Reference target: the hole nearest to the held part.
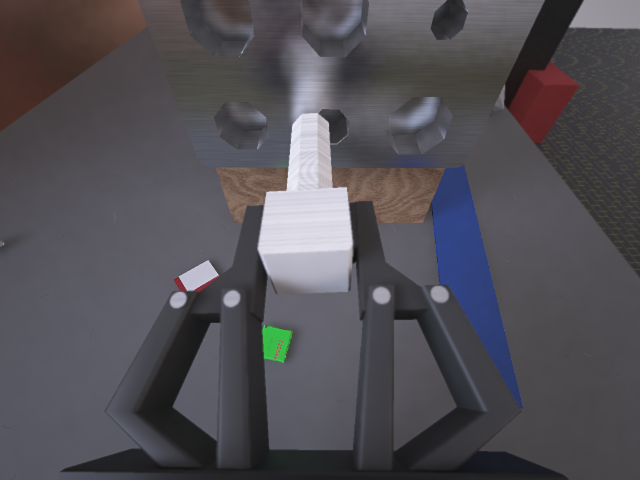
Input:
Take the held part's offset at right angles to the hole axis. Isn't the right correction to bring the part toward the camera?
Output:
Yes

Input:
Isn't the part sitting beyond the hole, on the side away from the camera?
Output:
Yes

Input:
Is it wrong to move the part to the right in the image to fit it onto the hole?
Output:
No

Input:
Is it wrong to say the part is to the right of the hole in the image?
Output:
Yes
